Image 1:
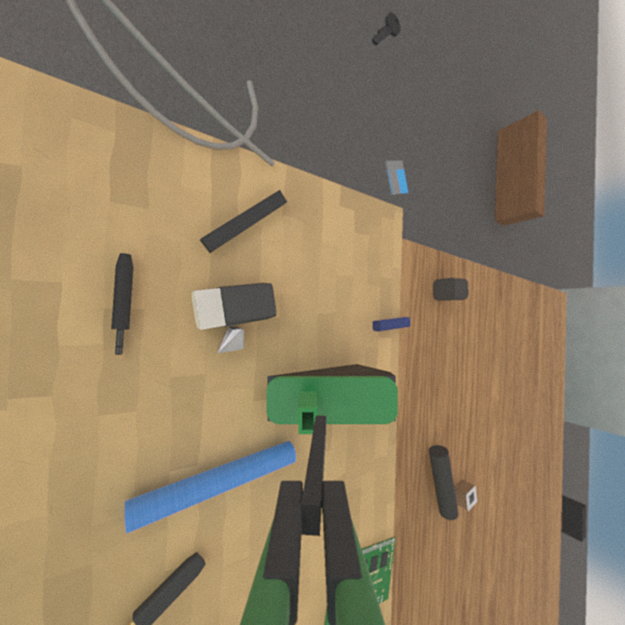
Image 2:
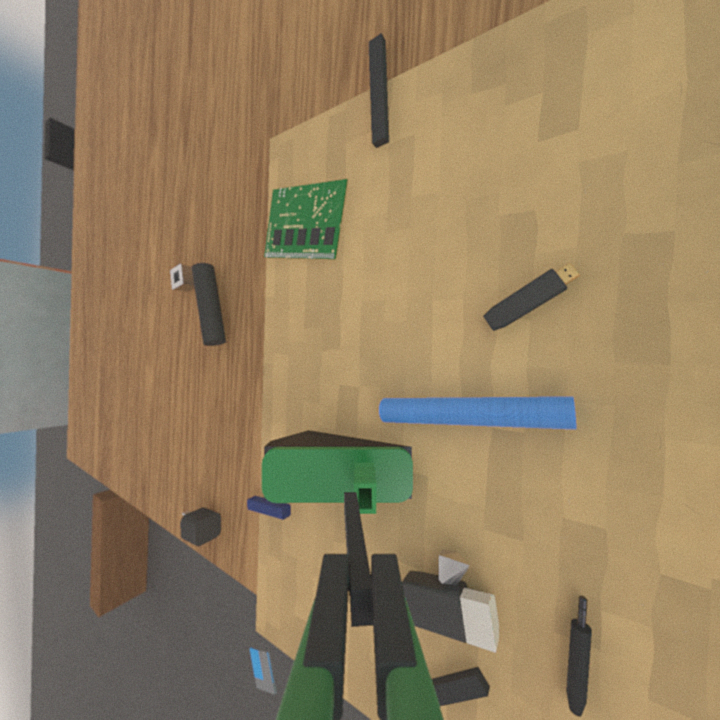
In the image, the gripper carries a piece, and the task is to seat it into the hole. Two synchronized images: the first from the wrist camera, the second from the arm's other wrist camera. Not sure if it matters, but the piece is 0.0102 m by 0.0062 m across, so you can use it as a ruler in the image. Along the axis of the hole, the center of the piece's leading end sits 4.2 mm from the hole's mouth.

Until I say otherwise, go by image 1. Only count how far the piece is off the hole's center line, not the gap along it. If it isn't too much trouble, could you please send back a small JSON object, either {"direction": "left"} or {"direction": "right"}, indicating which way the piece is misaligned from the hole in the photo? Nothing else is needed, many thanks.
{"direction": "right"}
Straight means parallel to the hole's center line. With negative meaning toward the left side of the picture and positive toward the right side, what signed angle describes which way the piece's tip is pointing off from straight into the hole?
+5°
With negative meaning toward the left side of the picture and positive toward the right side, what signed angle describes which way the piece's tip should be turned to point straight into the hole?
-5°
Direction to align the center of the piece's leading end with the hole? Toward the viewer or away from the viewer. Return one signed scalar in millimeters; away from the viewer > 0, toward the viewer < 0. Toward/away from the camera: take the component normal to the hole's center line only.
-0.2
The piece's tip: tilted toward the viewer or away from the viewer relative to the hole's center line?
Toward
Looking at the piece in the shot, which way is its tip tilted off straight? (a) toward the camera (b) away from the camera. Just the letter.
a
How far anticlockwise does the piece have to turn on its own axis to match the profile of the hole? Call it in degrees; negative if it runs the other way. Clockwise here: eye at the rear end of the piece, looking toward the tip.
0
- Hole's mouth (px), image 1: [307, 421]
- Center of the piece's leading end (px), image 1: [320, 424]
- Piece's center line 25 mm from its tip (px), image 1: [318, 447]
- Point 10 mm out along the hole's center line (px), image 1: [307, 428]
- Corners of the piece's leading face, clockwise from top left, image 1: [315, 415], [326, 415], [326, 433], [315, 432]
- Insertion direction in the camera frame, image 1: [0.00, 0.00, 1.00]
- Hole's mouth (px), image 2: [365, 498]
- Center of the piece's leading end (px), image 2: [350, 502]
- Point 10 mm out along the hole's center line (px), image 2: [365, 507]
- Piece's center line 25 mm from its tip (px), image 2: [353, 527]
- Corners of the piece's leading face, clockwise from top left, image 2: [344, 492], [356, 491], [356, 512], [344, 512]
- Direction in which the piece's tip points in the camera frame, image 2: [-0.08, 0.03, 1.00]
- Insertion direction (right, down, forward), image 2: [0.00, 0.00, 1.00]
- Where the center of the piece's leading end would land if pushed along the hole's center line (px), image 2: [350, 498]
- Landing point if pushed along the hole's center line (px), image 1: [320, 421]
